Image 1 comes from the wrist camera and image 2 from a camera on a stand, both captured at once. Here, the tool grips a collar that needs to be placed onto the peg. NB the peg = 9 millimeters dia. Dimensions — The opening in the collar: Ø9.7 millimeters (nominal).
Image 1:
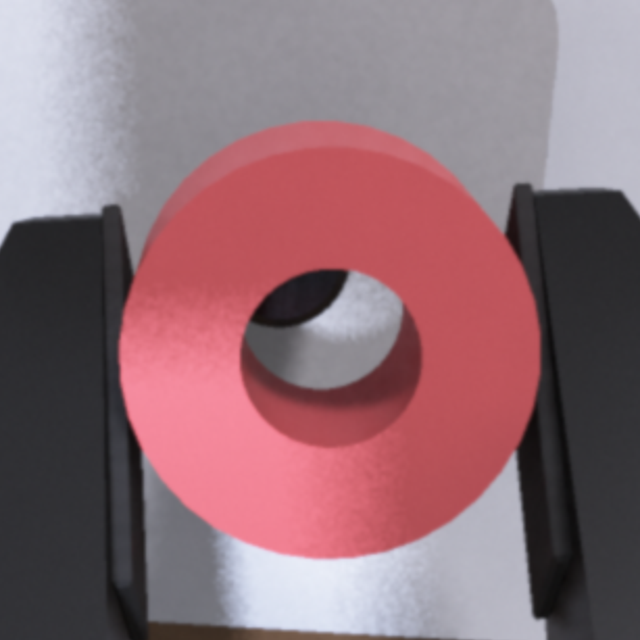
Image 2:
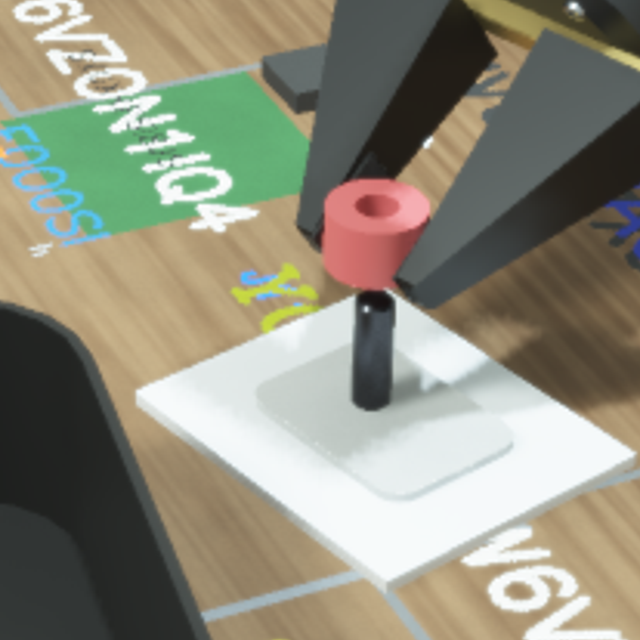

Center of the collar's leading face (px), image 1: (321, 309)
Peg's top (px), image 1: (279, 259)
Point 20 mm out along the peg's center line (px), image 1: (286, 320)
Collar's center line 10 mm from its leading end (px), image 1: (328, 343)
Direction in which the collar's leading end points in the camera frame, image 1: [-0.05, -0.28, 0.96]
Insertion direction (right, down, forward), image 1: [-0.05, -0.28, 0.96]
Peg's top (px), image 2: (375, 298)
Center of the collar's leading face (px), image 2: (374, 262)
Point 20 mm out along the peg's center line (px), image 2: (378, 219)
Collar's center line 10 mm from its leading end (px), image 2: (376, 222)
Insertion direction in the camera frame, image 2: [-0.04, 0.80, 0.60]
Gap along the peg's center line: 7 mm
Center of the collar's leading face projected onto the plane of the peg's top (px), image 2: (373, 291)
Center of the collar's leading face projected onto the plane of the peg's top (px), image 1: (316, 287)

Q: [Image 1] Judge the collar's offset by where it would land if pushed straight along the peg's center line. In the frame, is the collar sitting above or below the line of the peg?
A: Below

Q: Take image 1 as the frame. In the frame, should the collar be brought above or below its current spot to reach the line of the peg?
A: Above

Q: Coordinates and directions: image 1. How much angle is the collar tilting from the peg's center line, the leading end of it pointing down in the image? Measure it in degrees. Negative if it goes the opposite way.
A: 0
